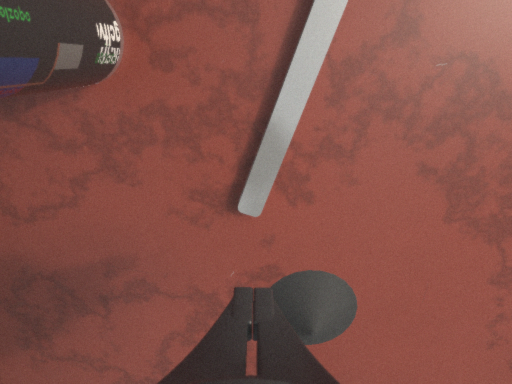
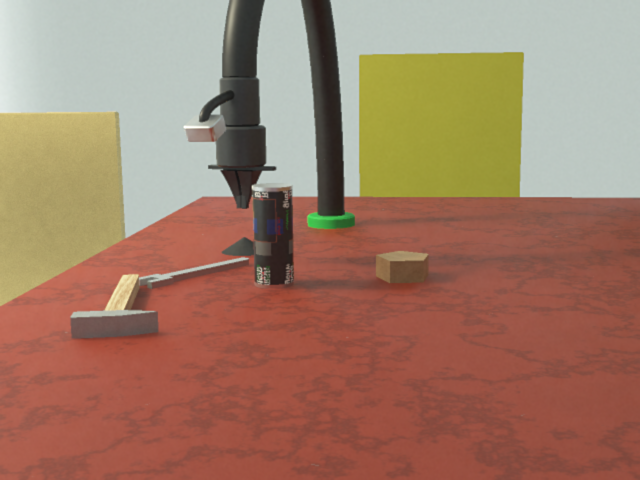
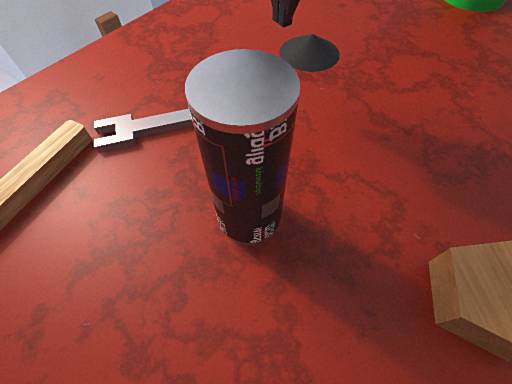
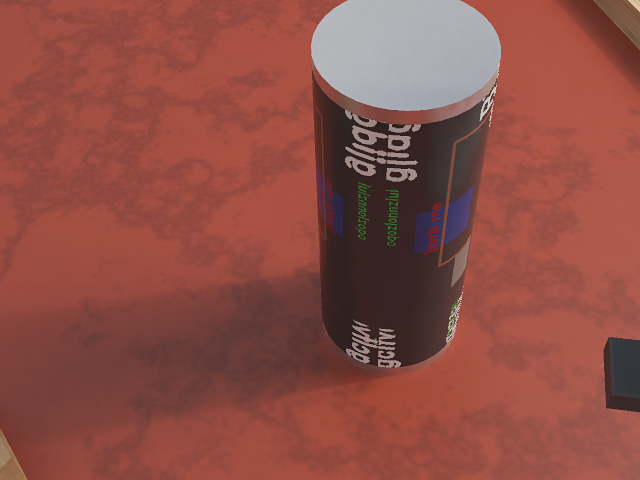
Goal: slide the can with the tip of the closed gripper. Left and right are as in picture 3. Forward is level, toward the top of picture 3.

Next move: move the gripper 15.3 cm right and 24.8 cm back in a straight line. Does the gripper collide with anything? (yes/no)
no
